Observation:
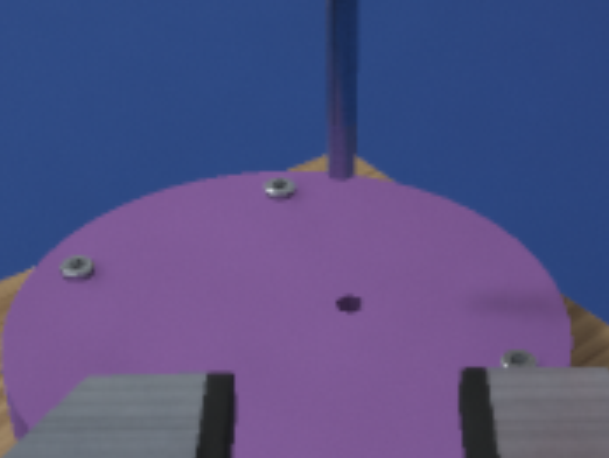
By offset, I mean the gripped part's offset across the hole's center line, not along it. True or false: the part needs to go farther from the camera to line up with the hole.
False

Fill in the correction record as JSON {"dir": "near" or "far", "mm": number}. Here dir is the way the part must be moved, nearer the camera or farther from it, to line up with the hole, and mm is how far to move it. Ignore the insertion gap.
{"dir": "near", "mm": 1.7}

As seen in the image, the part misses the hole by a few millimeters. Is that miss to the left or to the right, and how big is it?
To the left, 1.7 mm
